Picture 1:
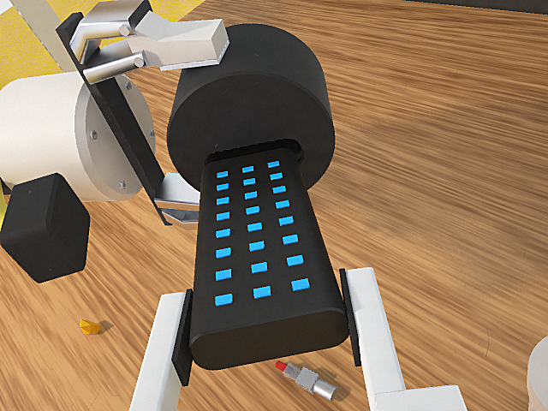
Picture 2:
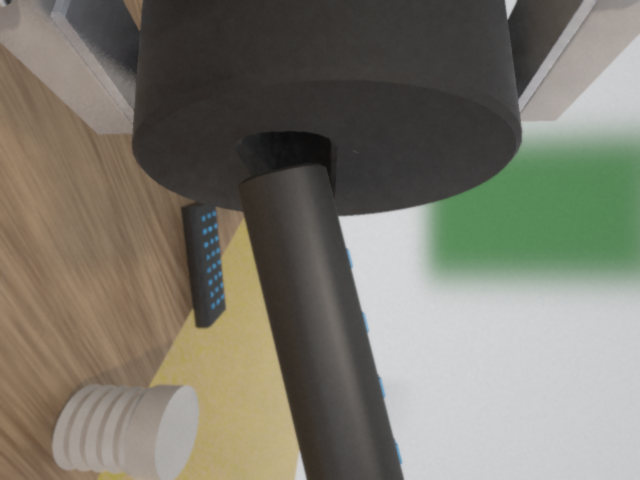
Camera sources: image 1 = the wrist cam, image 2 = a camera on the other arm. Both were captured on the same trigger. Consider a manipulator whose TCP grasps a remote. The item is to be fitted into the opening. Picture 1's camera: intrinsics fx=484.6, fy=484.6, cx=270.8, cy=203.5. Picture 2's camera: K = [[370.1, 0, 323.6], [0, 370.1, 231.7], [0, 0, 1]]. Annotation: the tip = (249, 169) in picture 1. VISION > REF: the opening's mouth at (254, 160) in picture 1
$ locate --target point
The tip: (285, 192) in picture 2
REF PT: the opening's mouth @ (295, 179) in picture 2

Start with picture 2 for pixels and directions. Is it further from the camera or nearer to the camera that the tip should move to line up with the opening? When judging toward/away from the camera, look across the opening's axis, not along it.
Further
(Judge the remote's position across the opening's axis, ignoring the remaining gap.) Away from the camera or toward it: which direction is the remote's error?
Toward the camera.
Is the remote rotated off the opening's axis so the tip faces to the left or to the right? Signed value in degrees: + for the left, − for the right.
13.2
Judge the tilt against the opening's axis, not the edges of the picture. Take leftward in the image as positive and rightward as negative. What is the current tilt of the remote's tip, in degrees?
13.2°
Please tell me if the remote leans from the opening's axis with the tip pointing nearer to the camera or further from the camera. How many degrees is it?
Nearer, 6.5°
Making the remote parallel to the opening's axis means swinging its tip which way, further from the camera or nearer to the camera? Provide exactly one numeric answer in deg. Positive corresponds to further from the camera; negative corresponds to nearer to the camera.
6.5
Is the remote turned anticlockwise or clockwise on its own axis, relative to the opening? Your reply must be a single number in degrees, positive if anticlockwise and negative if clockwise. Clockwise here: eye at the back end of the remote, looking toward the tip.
-3.8
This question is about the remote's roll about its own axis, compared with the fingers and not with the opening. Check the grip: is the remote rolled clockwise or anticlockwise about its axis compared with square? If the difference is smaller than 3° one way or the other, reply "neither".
neither
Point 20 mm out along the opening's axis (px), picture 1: (253, 187)
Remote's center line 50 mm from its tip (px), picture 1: (256, 224)
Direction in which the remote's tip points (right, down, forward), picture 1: [-0.09, -0.50, 0.86]
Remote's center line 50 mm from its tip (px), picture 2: (340, 417)
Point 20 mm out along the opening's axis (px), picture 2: (296, 266)
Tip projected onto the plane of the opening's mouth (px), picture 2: (285, 175)
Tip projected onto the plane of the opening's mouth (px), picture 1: (249, 164)
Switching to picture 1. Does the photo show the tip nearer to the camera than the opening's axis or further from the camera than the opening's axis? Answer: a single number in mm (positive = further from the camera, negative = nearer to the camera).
2.6
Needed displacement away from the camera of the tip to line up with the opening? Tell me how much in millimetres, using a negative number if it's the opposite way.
-2.6
